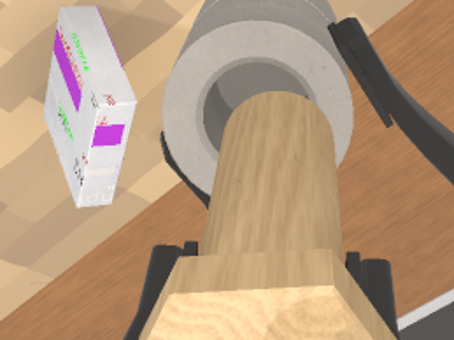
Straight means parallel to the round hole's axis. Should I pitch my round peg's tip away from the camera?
Yes.
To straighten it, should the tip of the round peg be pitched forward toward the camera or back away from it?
The tip should be pitched back away from the camera.
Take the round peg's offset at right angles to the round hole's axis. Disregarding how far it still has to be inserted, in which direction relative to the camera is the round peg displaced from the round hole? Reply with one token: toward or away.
away
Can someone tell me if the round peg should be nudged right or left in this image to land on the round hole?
It should be nudged left.
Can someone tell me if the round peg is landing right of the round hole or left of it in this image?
It's landing right of it.
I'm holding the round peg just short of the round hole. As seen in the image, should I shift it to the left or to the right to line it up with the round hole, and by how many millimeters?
To the left, 5 mm
